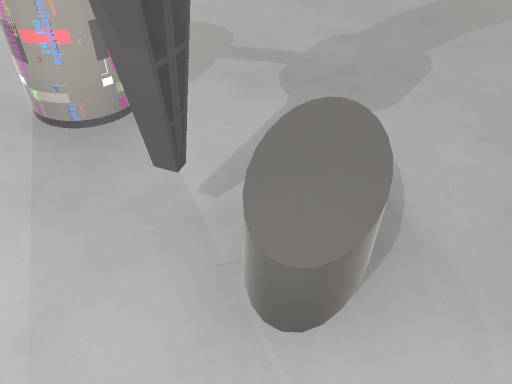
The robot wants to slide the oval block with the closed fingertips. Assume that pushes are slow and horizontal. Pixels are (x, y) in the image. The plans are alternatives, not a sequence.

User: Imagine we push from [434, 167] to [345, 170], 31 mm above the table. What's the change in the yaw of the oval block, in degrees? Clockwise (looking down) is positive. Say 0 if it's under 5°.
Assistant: 0

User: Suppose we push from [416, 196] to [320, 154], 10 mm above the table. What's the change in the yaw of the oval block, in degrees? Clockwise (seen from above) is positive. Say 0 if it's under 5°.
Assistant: -32

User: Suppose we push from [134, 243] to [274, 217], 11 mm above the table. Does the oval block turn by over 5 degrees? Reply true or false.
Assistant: false
